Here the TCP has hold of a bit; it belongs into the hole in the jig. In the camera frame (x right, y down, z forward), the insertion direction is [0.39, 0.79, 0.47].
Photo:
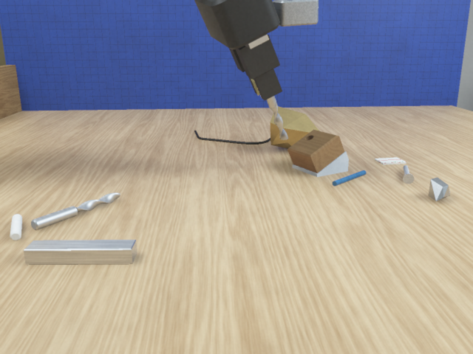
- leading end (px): (284, 138)
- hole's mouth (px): (309, 137)
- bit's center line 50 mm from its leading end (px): (273, 106)
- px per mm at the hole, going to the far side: 0.4
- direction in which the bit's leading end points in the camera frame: [0.32, 0.67, 0.67]
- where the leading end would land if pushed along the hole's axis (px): (288, 148)

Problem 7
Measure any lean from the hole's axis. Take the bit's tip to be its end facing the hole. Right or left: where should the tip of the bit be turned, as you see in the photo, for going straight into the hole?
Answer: right

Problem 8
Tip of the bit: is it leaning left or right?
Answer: Left.

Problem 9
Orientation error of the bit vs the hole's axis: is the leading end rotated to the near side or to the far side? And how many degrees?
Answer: far side, 13.5°

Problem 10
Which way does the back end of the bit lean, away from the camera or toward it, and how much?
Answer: Toward the camera, 13.5 degrees.

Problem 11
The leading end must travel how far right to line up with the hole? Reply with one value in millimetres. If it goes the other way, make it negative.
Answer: 28.4

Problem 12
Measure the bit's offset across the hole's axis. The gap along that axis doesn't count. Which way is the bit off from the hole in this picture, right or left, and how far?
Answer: Left, 28.4 mm

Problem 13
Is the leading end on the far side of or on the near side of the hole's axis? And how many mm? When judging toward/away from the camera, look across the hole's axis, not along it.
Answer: Unclear from this view: probably between 8.0 mm to the near side and 3.0 mm to the far side. A closer look or another angle would help.
